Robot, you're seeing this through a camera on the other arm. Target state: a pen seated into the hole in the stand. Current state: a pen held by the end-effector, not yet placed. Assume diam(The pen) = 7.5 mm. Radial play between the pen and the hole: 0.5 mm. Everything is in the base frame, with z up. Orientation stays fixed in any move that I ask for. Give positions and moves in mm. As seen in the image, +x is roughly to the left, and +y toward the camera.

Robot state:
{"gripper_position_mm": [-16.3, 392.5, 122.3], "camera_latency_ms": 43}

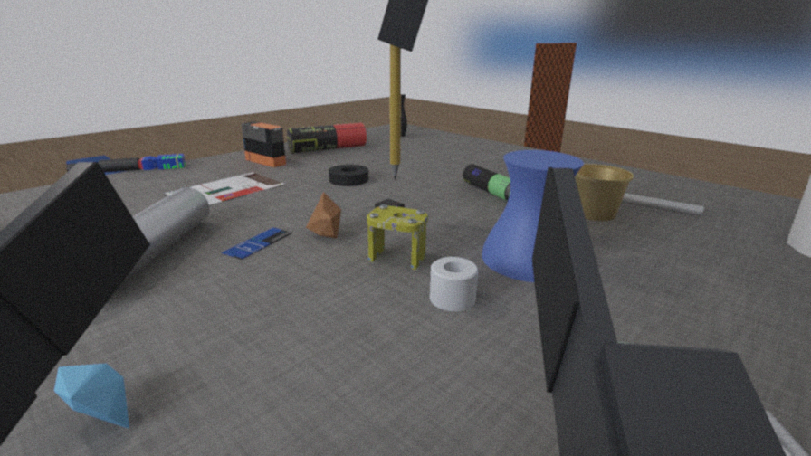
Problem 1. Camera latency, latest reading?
43 ms
